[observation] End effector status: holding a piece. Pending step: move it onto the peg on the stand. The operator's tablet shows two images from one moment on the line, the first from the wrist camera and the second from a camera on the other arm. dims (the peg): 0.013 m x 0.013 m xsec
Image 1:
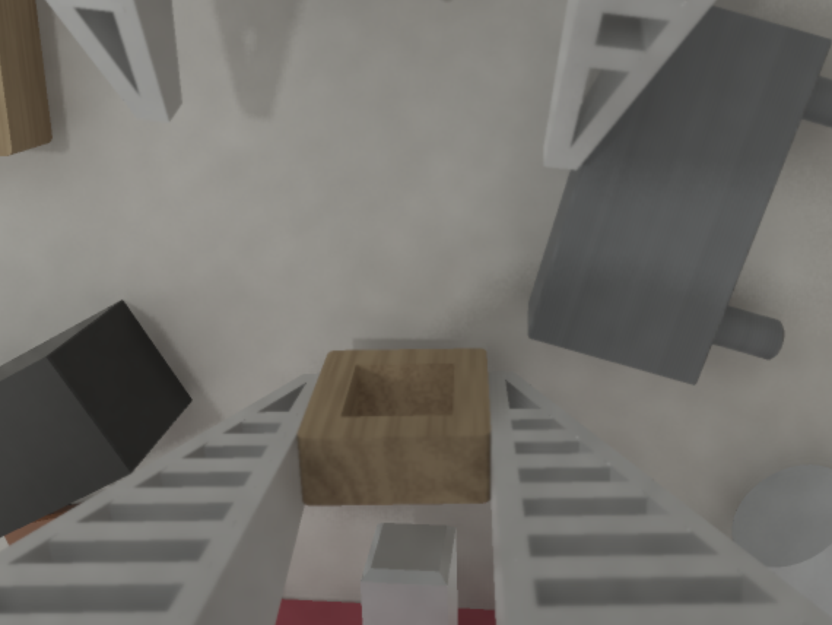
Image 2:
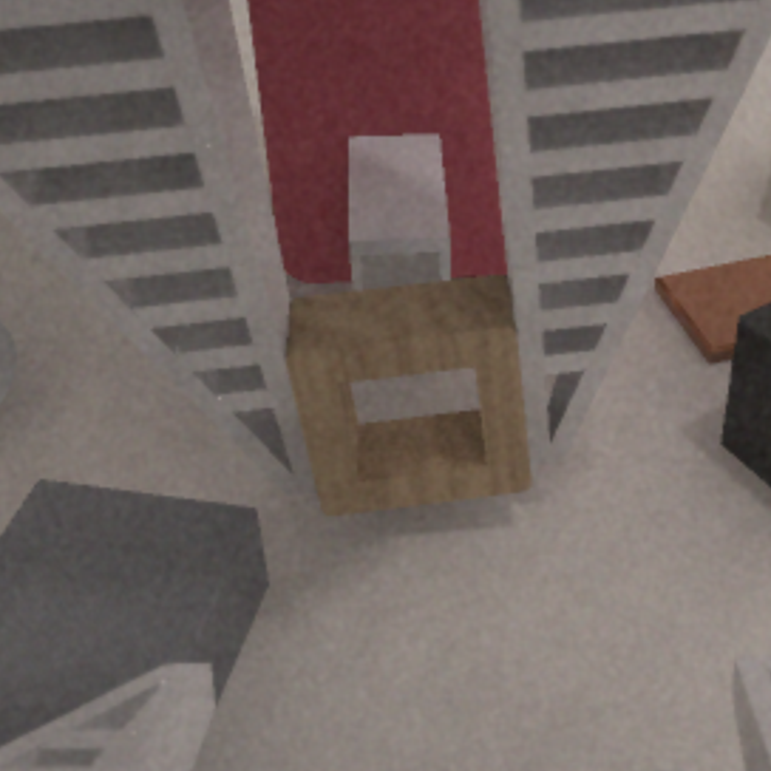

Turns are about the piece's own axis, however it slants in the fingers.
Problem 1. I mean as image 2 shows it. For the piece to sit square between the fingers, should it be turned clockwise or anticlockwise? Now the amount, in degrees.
0°

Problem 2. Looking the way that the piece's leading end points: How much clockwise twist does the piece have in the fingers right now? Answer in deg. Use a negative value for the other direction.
0

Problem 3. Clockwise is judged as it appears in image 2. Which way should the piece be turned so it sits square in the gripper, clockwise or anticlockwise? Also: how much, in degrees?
0°
